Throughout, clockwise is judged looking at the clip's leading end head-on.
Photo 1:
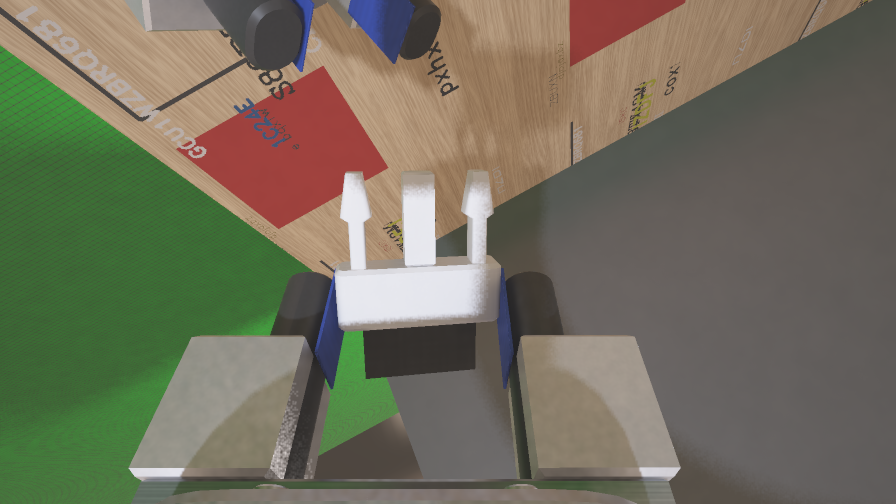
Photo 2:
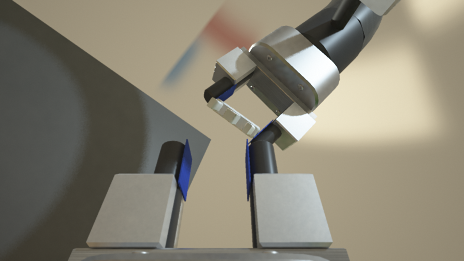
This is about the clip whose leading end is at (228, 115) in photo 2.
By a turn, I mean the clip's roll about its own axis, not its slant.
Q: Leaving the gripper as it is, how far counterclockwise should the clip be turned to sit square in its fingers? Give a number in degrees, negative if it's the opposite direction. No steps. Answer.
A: -9.6
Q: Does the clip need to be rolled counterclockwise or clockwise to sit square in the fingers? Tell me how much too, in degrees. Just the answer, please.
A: 9.6° clockwise
